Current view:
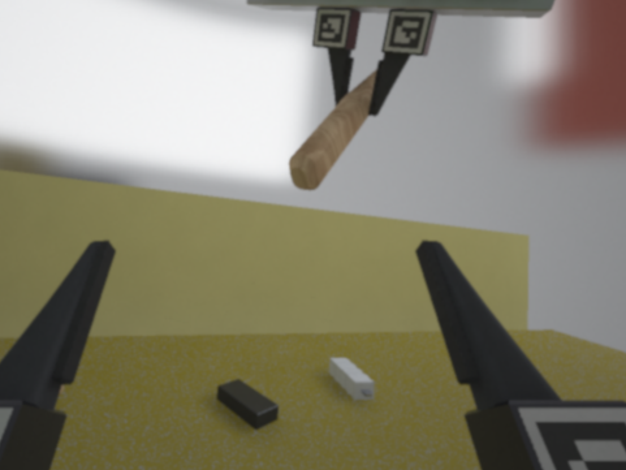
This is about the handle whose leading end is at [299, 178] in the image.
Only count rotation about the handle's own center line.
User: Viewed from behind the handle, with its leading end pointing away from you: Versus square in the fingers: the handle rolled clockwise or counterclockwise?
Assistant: Clockwise
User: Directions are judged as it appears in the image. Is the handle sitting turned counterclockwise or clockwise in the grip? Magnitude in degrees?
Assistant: Counterclockwise, 16.7 degrees
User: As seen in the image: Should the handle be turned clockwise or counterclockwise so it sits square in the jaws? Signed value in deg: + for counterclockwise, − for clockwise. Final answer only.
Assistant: -16.7
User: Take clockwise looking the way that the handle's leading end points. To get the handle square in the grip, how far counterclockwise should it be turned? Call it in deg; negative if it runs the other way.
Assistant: 16.7
